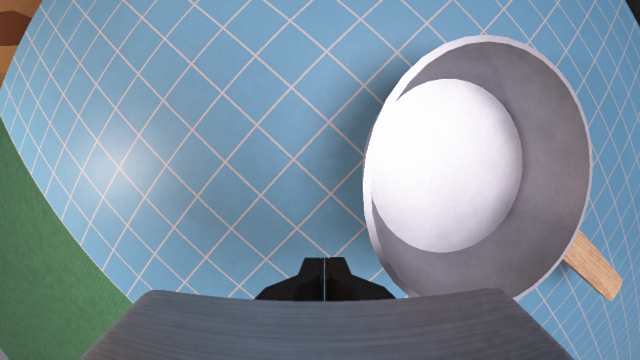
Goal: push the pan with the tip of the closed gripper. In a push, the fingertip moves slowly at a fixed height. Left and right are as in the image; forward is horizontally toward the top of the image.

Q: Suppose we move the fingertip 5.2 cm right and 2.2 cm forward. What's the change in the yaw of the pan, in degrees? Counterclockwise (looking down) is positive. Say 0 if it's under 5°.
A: 0

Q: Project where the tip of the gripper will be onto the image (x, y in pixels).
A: [430, 230]

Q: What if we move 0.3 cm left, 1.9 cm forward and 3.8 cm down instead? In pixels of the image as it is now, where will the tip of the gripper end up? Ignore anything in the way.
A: [319, 214]

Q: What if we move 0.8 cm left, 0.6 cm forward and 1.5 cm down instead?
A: [308, 251]

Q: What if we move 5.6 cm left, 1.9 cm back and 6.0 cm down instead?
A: [246, 256]

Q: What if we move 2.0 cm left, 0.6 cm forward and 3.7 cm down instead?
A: [290, 236]

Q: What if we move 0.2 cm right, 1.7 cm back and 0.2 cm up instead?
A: [328, 304]

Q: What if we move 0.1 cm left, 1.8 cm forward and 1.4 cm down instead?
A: [323, 229]
